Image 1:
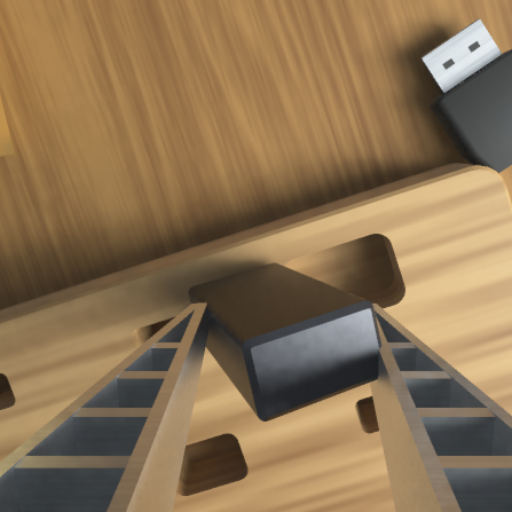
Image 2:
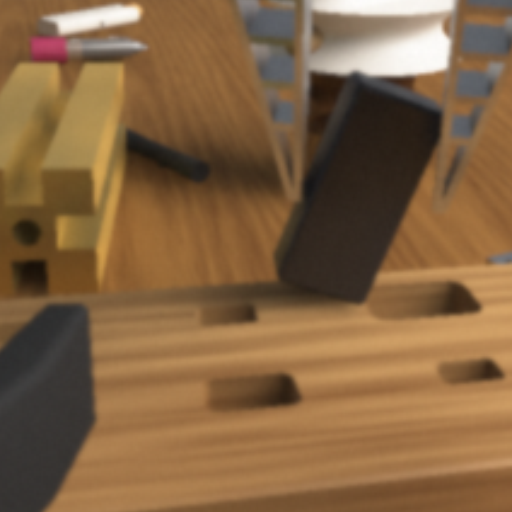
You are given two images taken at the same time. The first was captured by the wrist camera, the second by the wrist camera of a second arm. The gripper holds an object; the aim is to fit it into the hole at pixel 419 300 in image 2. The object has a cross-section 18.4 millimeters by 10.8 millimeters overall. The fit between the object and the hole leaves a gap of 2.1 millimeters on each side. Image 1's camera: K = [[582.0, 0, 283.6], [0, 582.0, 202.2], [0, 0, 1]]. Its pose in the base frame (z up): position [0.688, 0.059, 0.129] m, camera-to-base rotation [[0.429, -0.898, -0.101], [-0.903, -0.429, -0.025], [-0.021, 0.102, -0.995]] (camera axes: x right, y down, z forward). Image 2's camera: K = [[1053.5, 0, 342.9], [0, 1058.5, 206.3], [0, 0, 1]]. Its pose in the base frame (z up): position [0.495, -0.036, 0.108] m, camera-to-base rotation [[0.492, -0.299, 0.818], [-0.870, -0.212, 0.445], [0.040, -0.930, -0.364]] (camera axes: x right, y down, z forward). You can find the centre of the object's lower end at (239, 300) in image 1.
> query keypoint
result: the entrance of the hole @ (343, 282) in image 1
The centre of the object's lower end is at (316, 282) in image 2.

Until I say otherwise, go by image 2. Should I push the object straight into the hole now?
Not yet. Swing the object's back end 20 degrees to the left and 4 degrees toward the viewer, pivoting on its tip. Roll it 6 degrees anticlockwise, as seen from its back end. Shift the object 20 mm to the right and 2 mm away from the viewer. Then guide it straight in.

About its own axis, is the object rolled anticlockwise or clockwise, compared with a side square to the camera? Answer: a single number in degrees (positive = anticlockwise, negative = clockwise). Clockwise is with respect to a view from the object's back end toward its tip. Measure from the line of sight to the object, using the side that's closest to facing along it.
17

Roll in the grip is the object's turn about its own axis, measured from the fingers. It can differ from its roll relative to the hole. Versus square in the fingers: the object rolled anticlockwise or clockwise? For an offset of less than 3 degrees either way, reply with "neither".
Anticlockwise
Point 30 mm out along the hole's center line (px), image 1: (360, 331)
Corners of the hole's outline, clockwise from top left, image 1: (277, 264), (387, 229), (409, 300), (301, 334)
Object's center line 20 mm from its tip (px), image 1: (270, 323)
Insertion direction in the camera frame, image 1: [0.02, -0.10, 0.99]
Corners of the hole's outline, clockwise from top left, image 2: (355, 287), (460, 279), (487, 312), (375, 322)
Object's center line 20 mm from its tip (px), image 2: (356, 192)
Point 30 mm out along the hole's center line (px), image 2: (430, 155)
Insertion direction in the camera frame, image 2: [-0.04, 0.93, 0.36]
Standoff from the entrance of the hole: 4 mm
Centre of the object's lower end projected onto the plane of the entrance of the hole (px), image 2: (315, 299)
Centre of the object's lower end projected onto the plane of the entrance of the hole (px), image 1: (241, 295)
